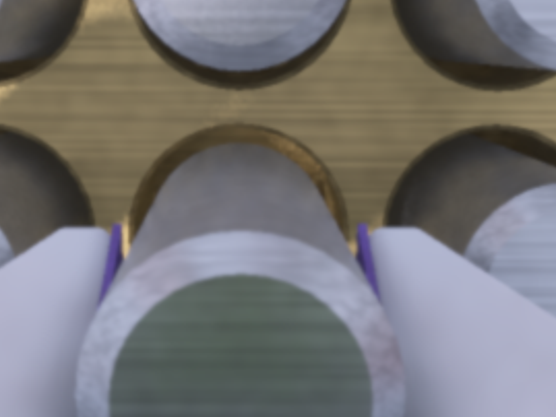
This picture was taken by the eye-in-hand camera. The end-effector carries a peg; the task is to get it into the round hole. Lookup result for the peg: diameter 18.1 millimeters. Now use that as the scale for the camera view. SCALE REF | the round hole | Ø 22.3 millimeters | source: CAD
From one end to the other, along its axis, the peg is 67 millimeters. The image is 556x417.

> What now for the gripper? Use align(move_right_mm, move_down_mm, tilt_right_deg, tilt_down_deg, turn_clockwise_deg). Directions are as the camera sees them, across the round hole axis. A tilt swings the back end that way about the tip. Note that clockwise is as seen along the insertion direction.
align(0.0, 1.0, 0, 0, 0)
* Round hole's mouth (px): (238, 234)
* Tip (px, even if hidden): (238, 229)
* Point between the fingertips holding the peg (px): (239, 307)
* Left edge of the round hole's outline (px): (133, 234)
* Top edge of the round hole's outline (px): (238, 128)
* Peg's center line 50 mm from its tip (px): (240, 334)
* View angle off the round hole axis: 8 degrees
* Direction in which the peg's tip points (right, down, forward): [0.00, -0.21, 0.98]
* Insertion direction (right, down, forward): [0.00, -0.21, 0.98]
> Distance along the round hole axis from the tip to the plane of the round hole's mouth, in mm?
Hard to tell when looking along the axis: roughly 2 to 17 mm. A look from the side would help.
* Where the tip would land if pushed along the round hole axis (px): (238, 225)
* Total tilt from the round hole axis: 0 degrees
